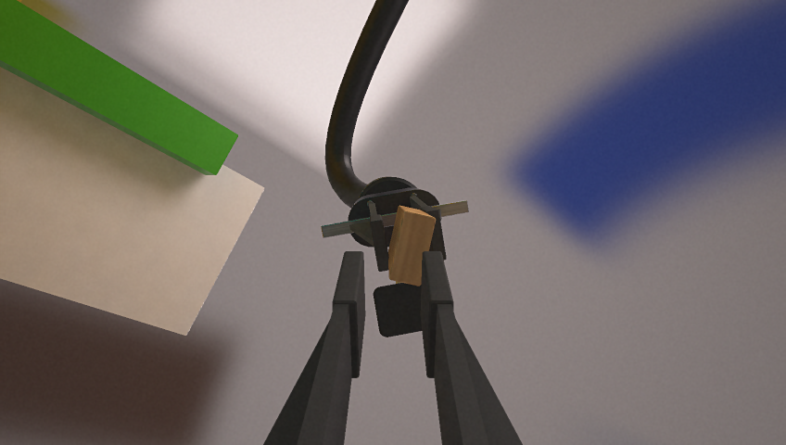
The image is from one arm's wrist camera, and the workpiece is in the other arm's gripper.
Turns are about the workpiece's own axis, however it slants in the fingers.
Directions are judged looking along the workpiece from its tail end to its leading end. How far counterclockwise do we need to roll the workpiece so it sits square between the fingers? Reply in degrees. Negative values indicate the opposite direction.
-22
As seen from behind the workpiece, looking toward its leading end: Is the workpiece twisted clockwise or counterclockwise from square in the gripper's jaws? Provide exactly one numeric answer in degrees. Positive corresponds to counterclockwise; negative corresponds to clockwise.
22
